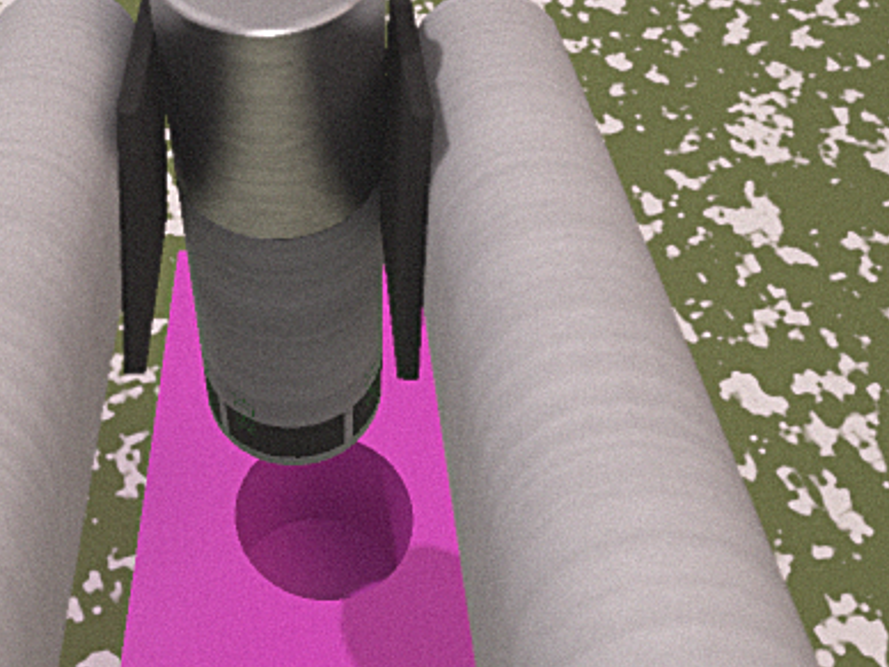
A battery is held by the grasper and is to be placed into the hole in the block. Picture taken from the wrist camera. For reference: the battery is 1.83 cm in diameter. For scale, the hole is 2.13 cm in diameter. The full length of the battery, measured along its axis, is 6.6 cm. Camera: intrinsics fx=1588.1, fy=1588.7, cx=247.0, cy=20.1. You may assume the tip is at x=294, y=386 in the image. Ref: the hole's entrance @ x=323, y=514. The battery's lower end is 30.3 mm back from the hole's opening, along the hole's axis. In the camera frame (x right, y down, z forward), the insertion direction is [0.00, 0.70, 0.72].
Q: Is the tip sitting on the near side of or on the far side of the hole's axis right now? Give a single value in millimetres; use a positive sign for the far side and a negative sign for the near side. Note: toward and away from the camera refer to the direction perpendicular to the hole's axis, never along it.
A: -1
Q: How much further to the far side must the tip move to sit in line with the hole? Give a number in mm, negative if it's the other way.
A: 1
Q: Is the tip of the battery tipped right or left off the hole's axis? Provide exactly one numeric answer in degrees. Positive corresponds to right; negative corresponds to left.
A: 3
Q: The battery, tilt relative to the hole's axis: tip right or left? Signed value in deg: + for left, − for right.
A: -3
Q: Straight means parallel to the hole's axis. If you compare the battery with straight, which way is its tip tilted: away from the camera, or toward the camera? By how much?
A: Away from the camera, 2 degrees
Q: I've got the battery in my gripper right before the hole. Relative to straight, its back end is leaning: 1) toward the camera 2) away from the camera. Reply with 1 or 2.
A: 1
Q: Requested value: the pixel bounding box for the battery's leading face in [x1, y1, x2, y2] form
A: [207, 312, 381, 467]
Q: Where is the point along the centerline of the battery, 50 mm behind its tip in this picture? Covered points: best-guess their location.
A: x=273, y=73
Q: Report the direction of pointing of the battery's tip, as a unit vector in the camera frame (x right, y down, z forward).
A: [0.06, 0.68, 0.73]
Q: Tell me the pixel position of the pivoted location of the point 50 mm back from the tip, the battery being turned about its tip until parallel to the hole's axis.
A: x=305, y=61
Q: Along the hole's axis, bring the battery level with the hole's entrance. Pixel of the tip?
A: x=289, y=523
